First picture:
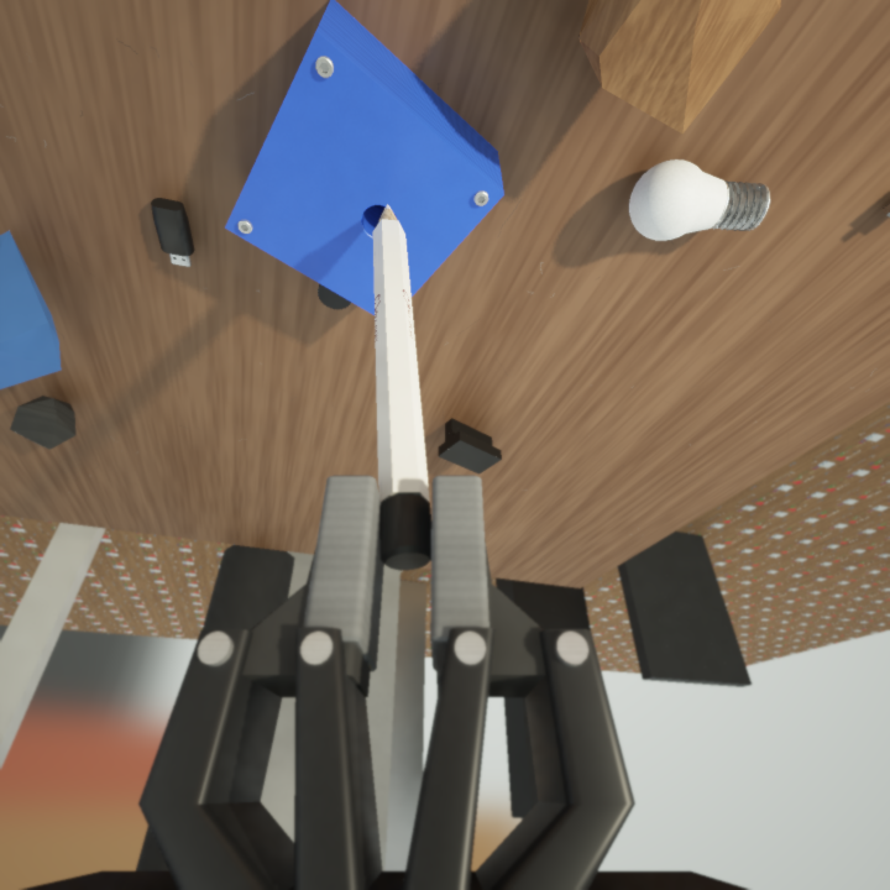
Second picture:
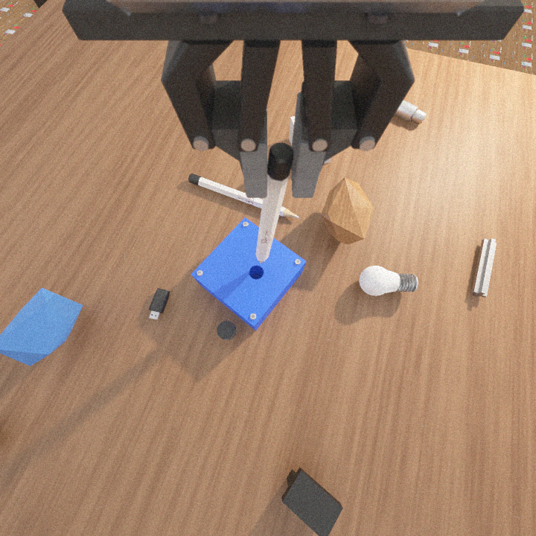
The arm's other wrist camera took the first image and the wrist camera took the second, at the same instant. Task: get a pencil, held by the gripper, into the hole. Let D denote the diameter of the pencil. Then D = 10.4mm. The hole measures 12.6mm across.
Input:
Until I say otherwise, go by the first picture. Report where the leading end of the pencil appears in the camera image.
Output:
(387, 206)
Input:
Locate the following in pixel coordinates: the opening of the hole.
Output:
(379, 222)
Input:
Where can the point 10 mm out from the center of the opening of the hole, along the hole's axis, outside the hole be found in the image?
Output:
(377, 238)
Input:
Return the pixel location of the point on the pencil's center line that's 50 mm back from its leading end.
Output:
(393, 300)
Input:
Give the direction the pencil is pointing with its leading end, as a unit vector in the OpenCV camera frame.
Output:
[-0.09, -0.81, 0.58]
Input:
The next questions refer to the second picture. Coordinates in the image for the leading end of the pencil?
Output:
(260, 263)
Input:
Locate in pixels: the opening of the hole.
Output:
(256, 272)
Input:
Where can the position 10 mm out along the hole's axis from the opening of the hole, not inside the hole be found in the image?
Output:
(255, 268)
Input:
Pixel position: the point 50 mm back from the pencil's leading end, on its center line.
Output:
(265, 237)
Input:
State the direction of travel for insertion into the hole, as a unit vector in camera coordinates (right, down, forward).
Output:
[0.00, 0.34, 0.94]
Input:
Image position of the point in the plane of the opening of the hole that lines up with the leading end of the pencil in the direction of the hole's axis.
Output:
(260, 264)
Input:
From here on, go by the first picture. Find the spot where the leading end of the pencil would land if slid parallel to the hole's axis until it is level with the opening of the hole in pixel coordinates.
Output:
(388, 202)
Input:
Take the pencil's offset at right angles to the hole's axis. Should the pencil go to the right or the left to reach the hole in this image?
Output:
The left
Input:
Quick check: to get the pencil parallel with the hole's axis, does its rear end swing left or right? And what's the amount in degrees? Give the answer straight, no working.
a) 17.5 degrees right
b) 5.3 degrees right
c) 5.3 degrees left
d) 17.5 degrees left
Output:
c
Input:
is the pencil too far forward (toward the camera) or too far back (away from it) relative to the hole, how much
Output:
too far forward, 8.1 mm
